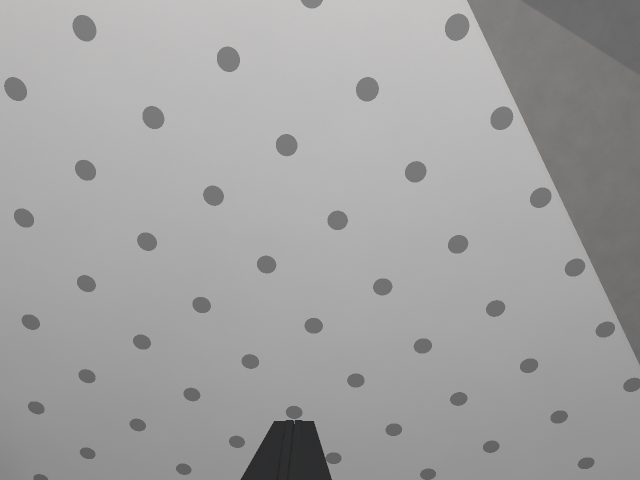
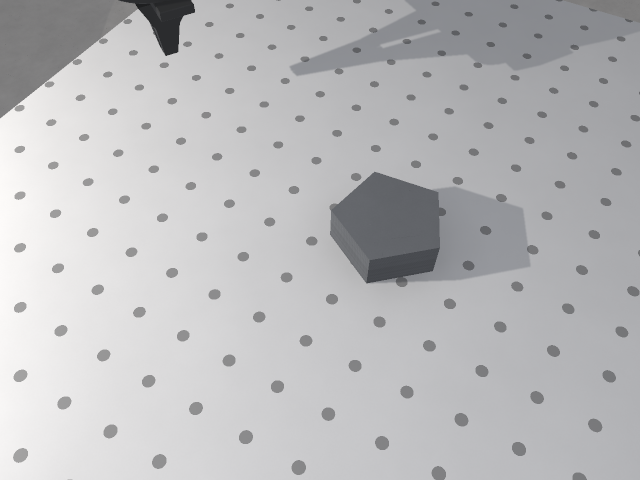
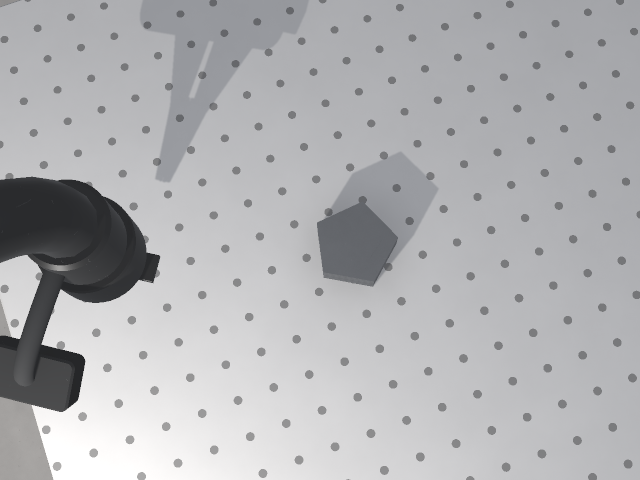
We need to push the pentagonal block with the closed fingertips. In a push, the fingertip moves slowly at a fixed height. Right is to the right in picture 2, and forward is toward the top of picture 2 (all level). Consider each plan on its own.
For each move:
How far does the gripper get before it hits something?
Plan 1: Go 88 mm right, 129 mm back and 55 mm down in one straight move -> About 139 mm
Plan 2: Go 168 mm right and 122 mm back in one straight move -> All the way
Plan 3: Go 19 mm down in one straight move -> All the way
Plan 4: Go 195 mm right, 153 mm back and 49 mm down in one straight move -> About 157 mm
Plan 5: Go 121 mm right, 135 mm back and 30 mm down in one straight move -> About 158 mm
